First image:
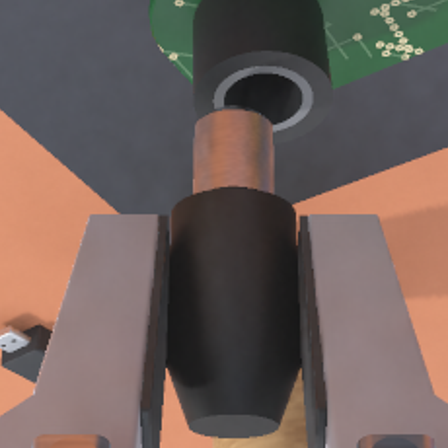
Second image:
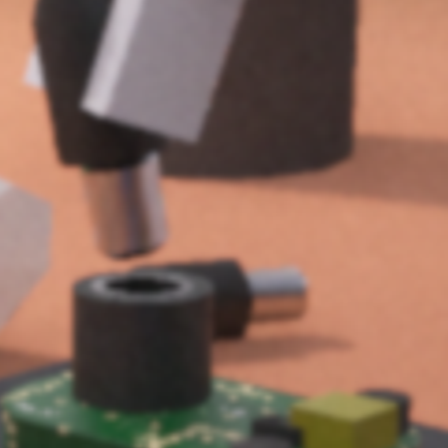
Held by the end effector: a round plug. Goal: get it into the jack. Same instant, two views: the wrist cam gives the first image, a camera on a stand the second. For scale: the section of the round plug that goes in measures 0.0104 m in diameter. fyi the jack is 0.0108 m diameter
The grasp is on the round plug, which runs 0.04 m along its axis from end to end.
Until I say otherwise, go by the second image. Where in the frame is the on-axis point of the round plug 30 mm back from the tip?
(93, 33)
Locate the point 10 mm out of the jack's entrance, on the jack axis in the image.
(143, 212)
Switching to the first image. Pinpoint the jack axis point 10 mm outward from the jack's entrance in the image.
(267, 157)
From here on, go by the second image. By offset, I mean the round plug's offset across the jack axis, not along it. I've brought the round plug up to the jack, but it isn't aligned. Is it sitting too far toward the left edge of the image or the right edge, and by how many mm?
The left edge, 1 mm
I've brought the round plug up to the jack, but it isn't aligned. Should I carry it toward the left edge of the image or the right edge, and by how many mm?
The right edge, 1 mm
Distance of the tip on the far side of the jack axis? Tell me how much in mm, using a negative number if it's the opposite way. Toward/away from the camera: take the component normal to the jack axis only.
4
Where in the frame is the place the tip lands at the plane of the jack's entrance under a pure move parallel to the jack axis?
(134, 279)
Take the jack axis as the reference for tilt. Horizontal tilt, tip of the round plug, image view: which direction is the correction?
Left
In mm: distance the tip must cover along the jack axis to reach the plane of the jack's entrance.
4 mm
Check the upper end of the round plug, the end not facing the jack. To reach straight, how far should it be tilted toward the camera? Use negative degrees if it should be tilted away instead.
-2°
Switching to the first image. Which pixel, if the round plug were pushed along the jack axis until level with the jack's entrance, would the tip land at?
(232, 99)
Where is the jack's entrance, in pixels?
(263, 100)
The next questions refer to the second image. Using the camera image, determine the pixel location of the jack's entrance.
(142, 285)
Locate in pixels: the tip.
(134, 252)
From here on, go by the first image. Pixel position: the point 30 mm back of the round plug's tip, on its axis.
(233, 341)
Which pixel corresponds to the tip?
(233, 119)
